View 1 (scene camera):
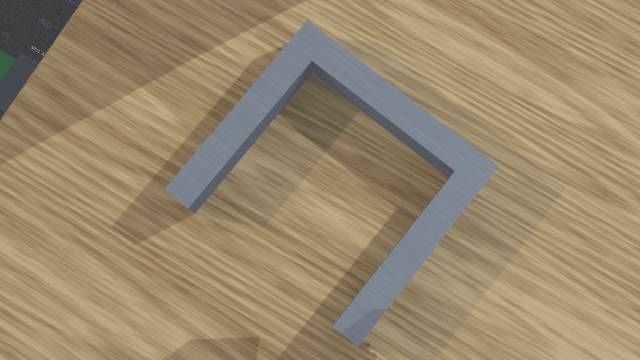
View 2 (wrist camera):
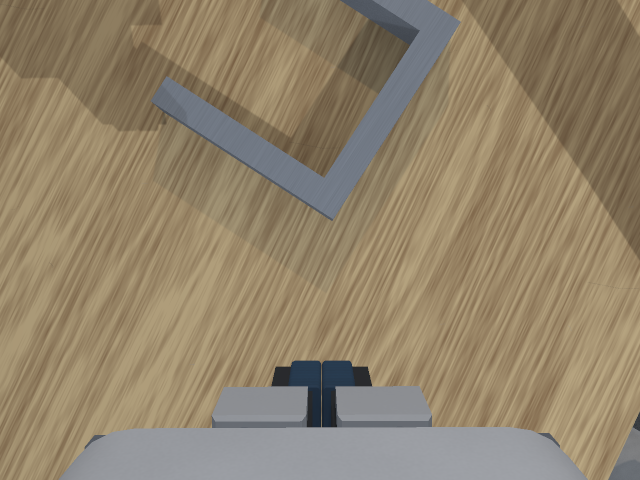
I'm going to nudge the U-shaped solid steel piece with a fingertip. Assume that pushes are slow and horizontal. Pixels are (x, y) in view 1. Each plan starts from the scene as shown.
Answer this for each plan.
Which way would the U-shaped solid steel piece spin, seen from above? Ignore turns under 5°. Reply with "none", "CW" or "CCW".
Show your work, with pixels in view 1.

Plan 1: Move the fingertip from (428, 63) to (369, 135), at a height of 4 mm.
Center of mass: (348, 160)
The line of the push goes through the center of mass.
That leaves almost no lever to turn it.
Answer: none

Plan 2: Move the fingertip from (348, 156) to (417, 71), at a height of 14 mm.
Center of mass: (348, 160)
Looking along the push, its line passes 1 mm left of the center of mass.
That leaves almost no lever to turn it.
Answer: none

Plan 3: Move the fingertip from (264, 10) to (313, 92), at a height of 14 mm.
Center of mass: (348, 160)
Looking along the push, its line passes 2 mm left of the center of mass.
That leaves almost no lever to turn it.
Answer: none

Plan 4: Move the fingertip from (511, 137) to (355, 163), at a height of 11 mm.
Center of mass: (348, 160)
Looking along the push, its line passes 2 mm left of the center of mass.
The fingertip meets that side 42° from head-on, so it slides along it, and the force ends up left of the center of mass.
That turns it clockwise.
Answer: CW

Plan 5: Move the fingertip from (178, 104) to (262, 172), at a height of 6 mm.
Center of mass: (348, 160)
Looking along the push, its line passes 29 mm right of the center of mass.
Pushing on the right turns it counterclockwise.
Answer: CCW

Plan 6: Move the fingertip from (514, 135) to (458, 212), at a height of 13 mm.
Center of mass: (348, 160)
Looking along the push, its line passes 56 mm left of the center of mass.
Pushing on the left turns it clockwise.
Answer: CW

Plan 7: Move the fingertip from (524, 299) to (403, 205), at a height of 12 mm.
Center of mass: (348, 160)
Looking along the push, its line passes 1 mm left of the center of mass.
That leaves almost no lever to turn it.
Answer: none

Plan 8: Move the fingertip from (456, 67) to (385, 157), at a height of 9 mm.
Center of mass: (348, 160)
Looking along the push, its line passes 13 mm left of the center of mass.
Pushing on the left turns it clockwise.
Answer: CW
